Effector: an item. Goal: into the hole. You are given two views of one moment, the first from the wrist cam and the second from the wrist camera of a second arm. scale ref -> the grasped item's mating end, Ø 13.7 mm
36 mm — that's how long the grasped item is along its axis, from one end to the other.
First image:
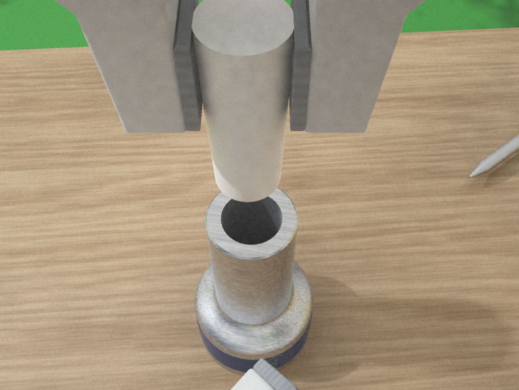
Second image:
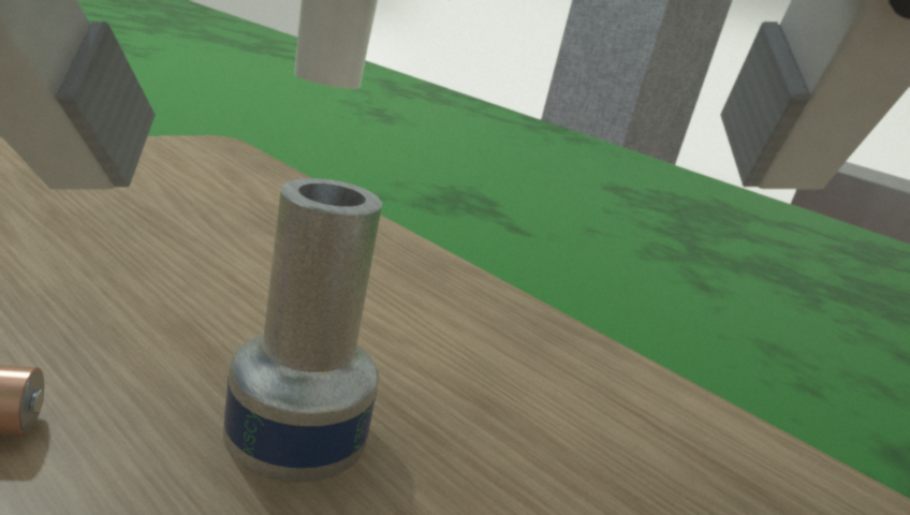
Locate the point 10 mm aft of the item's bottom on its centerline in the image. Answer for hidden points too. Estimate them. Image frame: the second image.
(335, 26)

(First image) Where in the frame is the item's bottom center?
(248, 174)

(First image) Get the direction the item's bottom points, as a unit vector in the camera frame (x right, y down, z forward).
[0.00, 0.57, 0.82]

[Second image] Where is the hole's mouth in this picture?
(332, 194)

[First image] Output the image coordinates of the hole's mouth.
(251, 217)

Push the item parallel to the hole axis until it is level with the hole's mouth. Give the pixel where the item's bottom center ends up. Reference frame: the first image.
(250, 236)

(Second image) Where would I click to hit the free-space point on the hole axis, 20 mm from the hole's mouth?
(346, 98)

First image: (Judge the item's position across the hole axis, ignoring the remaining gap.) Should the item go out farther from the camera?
Yes

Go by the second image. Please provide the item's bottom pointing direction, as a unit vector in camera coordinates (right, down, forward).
[-0.22, 0.91, 0.35]

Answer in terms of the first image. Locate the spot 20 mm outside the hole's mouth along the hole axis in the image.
(250, 164)

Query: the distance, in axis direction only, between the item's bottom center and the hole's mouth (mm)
23.2 mm

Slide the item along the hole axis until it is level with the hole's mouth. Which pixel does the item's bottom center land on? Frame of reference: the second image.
(311, 195)

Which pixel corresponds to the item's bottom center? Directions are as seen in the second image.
(327, 80)
